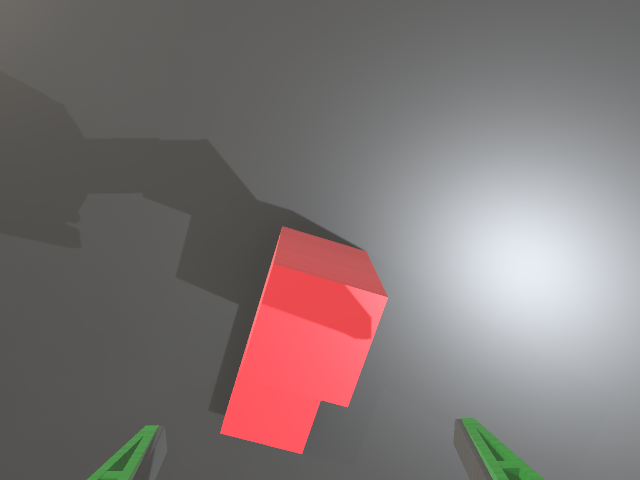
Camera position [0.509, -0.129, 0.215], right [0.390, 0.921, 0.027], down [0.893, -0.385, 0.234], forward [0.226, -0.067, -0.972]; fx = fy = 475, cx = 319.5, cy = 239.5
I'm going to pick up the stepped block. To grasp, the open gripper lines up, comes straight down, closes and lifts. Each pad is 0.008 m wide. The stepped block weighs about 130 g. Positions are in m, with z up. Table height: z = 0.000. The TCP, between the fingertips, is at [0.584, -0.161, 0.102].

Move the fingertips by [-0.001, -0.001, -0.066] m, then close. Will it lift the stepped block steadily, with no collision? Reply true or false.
true

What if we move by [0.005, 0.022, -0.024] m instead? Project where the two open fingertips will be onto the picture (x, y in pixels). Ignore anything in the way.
[257, 376] and [500, 371]

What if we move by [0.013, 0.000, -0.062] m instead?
[226, 366] and [418, 362]

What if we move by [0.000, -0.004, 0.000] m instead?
[151, 443] and [438, 436]

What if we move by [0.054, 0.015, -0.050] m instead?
[299, 453] and [495, 448]
